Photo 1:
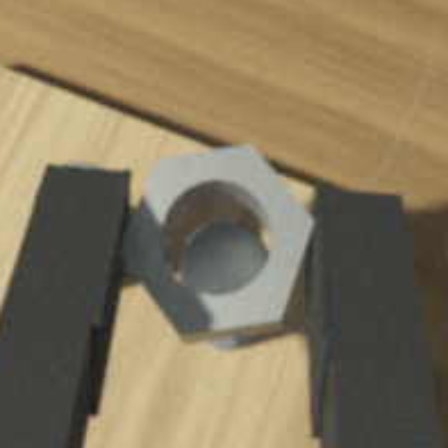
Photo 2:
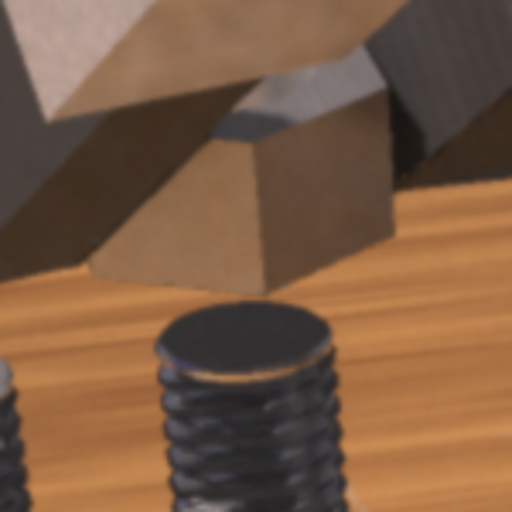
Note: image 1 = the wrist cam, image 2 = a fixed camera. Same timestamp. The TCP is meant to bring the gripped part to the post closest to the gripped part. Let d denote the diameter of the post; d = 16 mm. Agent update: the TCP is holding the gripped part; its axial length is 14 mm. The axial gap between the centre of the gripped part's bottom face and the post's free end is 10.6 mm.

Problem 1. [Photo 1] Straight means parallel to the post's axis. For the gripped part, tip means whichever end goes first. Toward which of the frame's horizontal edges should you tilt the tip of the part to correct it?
Toward the bottom edge
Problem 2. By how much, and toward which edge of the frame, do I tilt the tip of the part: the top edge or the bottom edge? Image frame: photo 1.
4° toward the bottom edge
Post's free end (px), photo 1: (224, 265)
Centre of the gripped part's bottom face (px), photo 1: (220, 252)
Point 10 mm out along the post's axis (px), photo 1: (224, 251)
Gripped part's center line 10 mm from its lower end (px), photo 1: (217, 240)
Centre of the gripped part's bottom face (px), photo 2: (227, 220)
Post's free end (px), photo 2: (244, 334)
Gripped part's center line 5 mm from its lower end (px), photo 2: (223, 166)
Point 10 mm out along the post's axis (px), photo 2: (233, 224)
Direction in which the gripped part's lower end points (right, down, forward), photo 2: [-0.01, 0.78, 0.62]
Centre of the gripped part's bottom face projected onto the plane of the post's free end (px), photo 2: (239, 337)
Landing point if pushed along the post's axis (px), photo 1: (220, 267)
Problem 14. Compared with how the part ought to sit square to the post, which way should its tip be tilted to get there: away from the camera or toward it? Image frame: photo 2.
Toward it
